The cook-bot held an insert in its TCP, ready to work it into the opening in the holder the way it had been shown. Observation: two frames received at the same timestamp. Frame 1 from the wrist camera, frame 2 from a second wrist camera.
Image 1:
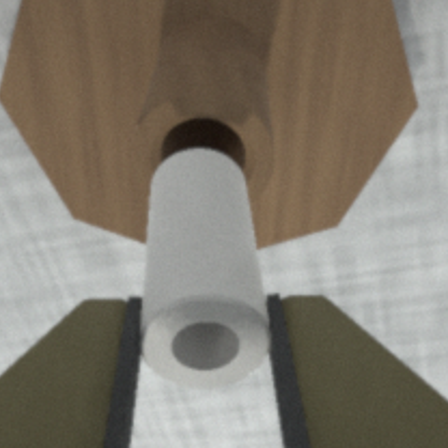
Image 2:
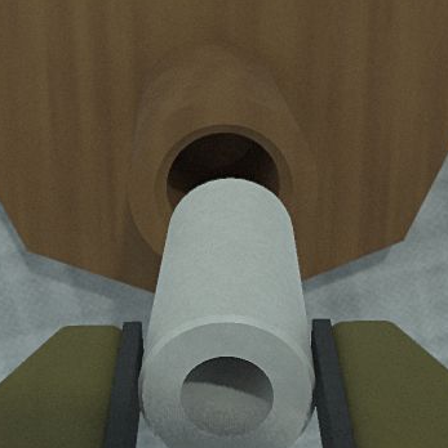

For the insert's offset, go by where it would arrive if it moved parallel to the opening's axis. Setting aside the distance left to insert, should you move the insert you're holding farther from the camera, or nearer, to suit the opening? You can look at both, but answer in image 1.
Farther

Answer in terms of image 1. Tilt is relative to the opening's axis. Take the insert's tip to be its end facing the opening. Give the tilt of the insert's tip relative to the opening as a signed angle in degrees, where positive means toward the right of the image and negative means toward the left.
-4°
